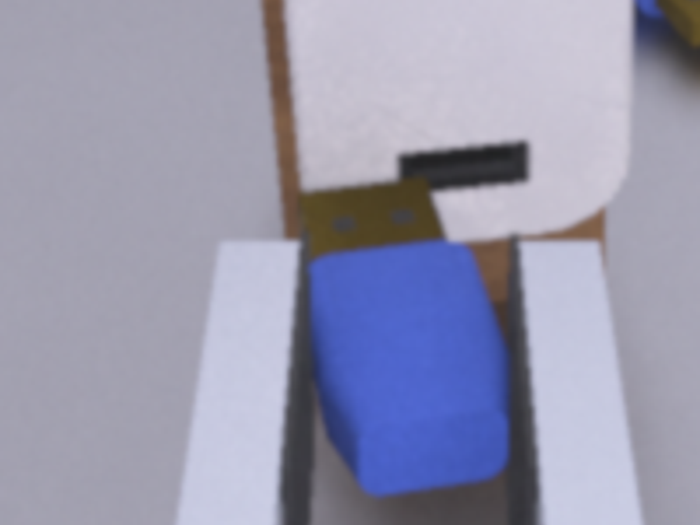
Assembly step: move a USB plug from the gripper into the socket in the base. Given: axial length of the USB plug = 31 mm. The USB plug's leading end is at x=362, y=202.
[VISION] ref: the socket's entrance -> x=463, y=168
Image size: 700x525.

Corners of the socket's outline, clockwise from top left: x=395, y=153, x=529, y=139, x=530, y=182, x=398, y=196
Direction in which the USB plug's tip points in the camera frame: [-0.20, -0.41, 0.89]
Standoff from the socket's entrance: 2 mm
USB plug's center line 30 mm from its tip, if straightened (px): x=393, y=448
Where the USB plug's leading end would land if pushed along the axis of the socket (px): x=360, y=185
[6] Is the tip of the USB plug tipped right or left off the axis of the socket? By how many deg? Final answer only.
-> Left, 5.5°
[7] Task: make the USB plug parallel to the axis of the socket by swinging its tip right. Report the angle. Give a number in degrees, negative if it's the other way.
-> 5.5
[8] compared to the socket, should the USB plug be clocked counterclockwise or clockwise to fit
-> counterclockwise
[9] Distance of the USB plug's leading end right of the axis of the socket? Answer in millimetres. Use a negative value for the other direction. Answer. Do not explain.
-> -10
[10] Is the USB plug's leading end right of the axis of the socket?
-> No
